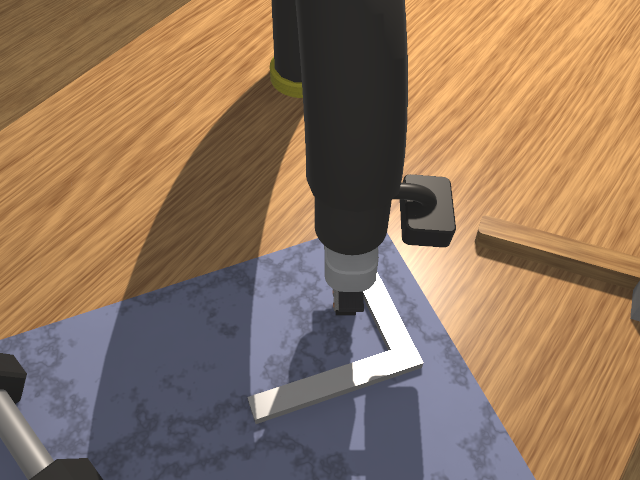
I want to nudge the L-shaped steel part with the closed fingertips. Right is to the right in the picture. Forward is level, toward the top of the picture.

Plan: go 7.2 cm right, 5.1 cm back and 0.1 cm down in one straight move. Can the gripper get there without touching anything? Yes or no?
No
